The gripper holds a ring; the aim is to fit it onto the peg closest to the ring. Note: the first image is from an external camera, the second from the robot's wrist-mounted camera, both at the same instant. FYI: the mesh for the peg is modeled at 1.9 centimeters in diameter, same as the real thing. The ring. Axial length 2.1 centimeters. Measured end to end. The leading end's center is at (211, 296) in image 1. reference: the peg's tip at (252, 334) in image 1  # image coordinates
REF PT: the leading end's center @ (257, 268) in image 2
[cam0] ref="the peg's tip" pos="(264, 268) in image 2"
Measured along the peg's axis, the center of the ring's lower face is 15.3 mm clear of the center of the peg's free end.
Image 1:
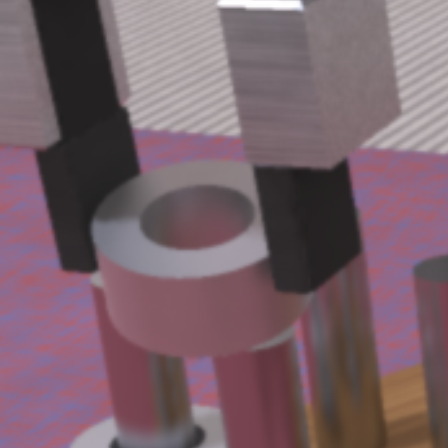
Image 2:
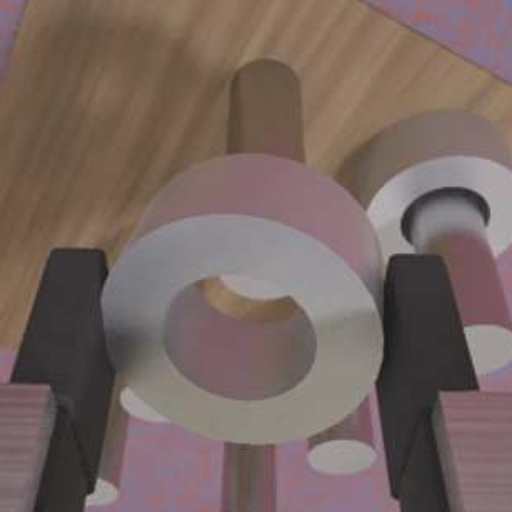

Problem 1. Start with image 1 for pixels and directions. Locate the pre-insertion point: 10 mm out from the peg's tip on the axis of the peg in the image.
(246, 292)
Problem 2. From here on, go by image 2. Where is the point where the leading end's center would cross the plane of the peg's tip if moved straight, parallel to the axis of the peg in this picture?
(258, 210)
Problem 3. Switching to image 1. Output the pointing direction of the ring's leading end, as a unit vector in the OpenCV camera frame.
[-0.02, 0.76, 0.65]
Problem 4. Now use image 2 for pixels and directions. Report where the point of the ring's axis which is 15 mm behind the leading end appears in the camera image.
(243, 319)
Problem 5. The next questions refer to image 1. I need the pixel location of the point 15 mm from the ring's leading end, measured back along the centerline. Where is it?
(201, 239)
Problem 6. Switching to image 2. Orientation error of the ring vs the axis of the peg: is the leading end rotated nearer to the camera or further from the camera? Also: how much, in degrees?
13.4 degrees further
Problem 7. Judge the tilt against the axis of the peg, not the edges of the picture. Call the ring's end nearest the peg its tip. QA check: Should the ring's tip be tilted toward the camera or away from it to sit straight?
The tip should be tilted 13.4° toward the camera.
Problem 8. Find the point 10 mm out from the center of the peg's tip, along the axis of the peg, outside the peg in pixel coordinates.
(263, 305)
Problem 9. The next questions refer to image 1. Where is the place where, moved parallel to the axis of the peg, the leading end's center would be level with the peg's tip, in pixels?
(221, 361)
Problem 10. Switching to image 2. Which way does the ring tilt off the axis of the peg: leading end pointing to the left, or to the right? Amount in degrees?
7.6 degrees right
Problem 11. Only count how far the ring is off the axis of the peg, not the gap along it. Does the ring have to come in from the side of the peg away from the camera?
No
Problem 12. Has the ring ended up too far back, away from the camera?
No
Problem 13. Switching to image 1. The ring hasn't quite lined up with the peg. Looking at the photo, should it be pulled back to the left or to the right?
It should be pulled back to the right.
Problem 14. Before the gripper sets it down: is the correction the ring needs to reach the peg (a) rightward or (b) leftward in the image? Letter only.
a
